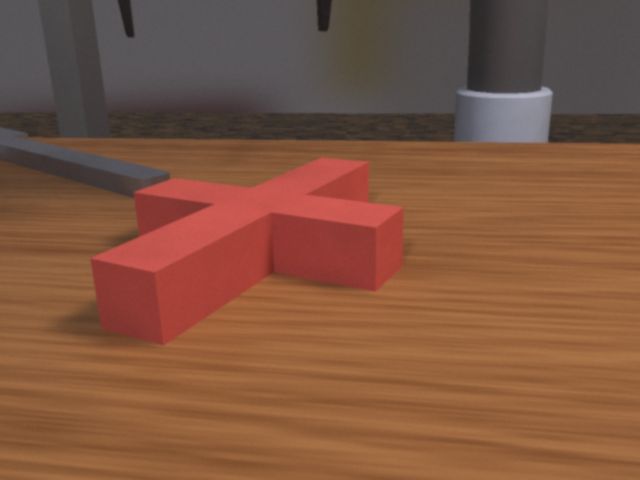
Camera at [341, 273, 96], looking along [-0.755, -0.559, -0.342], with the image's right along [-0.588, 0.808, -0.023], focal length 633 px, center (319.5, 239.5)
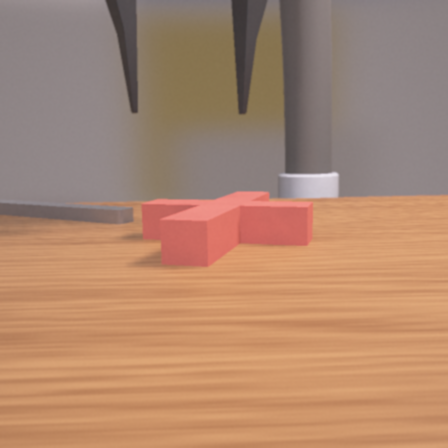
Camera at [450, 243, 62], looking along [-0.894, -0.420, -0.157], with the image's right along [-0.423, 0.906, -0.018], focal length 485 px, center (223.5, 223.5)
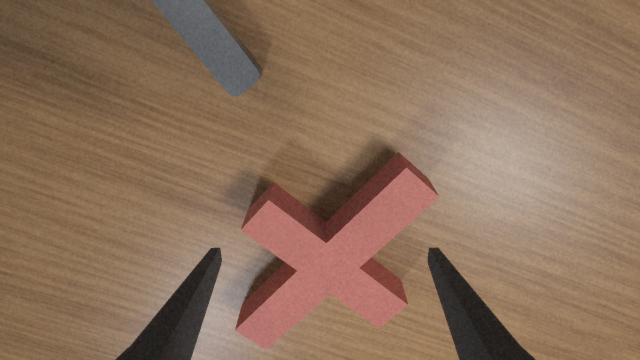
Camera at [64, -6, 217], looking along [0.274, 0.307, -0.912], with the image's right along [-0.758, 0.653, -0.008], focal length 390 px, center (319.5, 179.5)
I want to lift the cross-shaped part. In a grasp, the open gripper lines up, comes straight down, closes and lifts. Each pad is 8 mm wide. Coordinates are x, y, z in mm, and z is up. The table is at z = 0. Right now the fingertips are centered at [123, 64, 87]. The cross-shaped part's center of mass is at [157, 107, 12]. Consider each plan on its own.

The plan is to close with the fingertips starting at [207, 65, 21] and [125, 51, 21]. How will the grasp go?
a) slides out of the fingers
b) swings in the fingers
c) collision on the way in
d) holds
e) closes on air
d

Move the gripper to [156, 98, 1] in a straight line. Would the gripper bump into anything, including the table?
Yes

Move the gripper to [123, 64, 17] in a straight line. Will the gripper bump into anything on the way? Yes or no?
Yes
